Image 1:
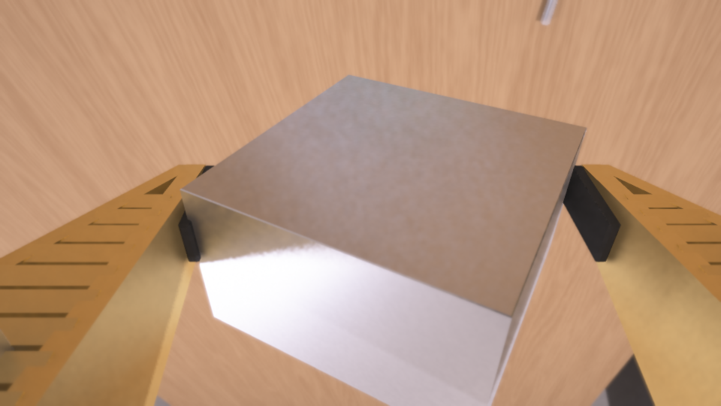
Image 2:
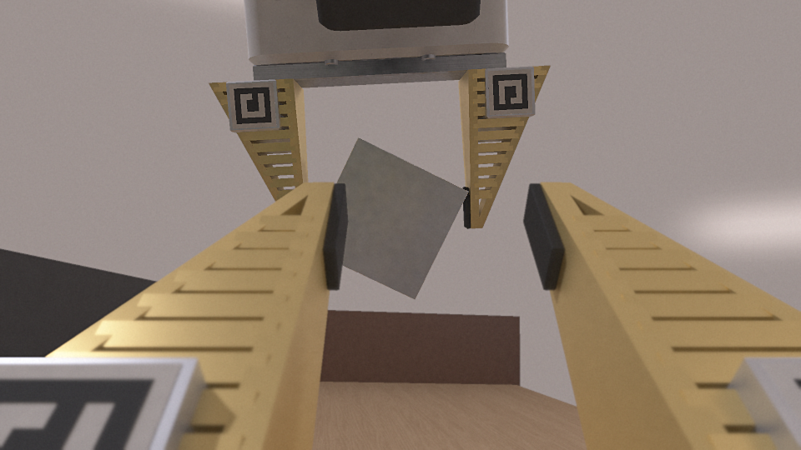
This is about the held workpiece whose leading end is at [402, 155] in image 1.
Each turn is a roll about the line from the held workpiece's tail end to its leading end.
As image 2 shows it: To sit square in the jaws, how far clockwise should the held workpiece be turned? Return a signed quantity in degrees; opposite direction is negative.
-29.2
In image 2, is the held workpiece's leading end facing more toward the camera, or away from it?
Toward
